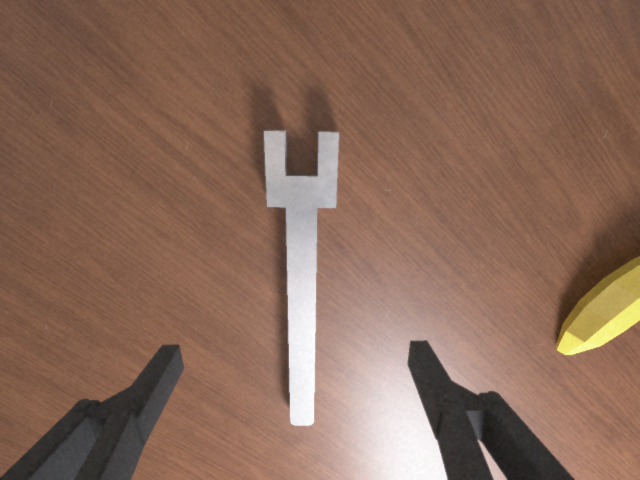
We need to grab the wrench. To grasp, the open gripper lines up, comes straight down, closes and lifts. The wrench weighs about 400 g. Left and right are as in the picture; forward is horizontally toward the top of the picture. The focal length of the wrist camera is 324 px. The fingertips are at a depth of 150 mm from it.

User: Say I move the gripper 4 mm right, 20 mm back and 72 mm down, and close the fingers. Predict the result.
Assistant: It's held firmly, and lifts cleanly.

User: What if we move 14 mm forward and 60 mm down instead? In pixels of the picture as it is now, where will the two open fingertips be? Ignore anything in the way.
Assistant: [215, 269] and [384, 267]

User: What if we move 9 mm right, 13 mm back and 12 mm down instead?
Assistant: [212, 361] and [416, 357]
